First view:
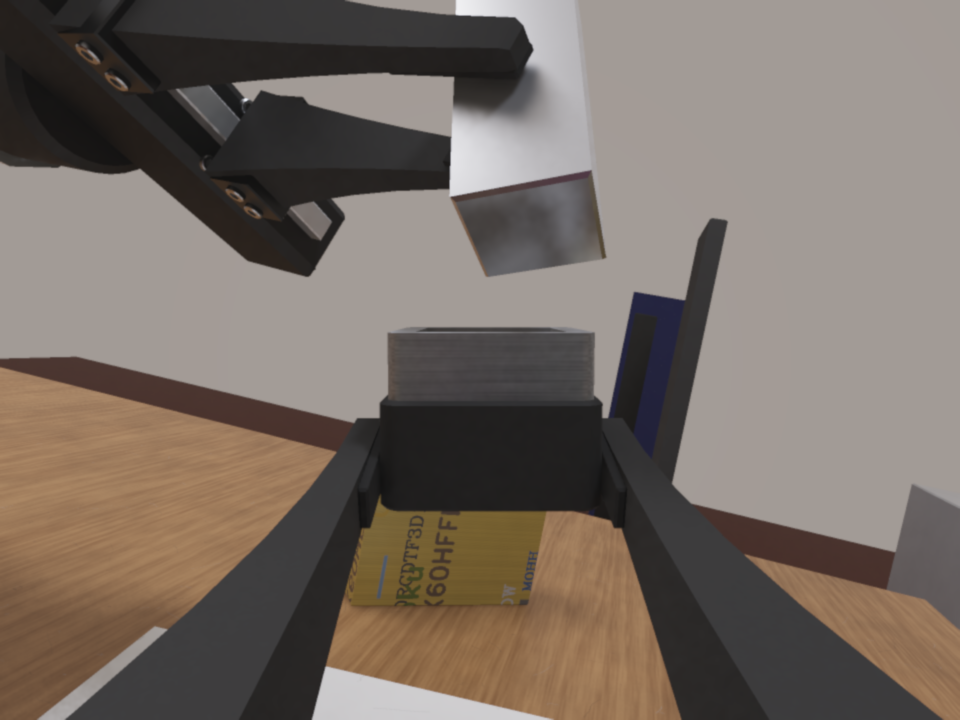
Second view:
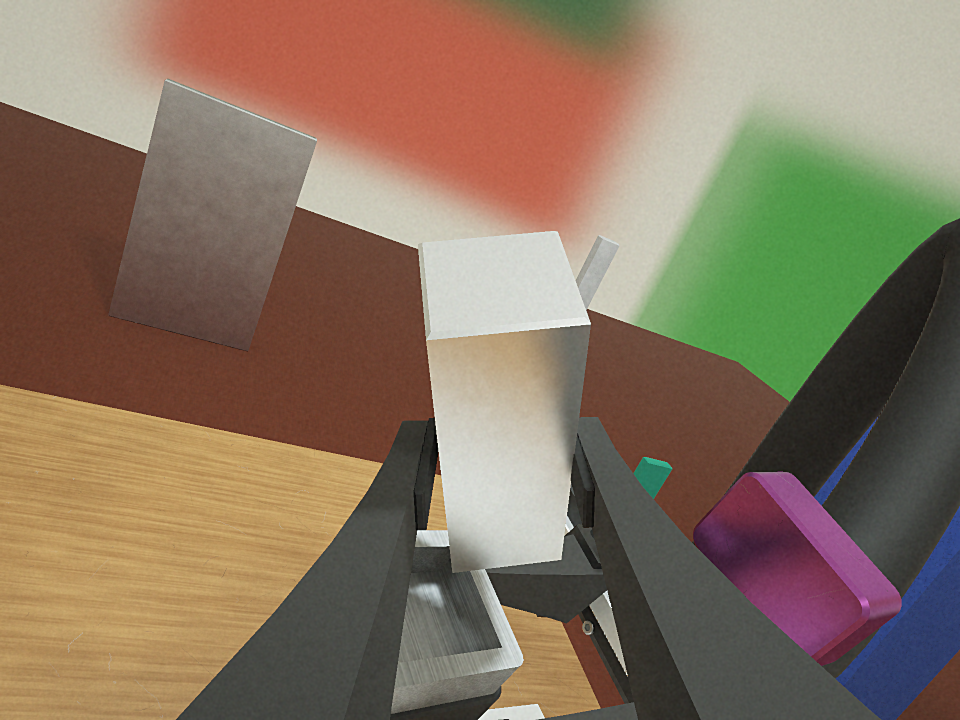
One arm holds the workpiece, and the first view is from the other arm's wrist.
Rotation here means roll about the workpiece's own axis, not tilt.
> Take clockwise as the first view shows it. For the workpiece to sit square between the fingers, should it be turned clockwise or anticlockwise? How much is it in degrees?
Anticlockwise, 6°
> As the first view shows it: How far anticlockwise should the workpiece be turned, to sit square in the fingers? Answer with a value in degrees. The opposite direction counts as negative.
6
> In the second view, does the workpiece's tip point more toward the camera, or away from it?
Away
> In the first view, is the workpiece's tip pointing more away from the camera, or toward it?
Toward
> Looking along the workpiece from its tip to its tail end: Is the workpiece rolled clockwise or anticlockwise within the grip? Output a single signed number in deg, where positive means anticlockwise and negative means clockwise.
-6
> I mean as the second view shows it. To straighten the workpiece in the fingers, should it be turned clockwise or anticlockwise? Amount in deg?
Clockwise, 6°
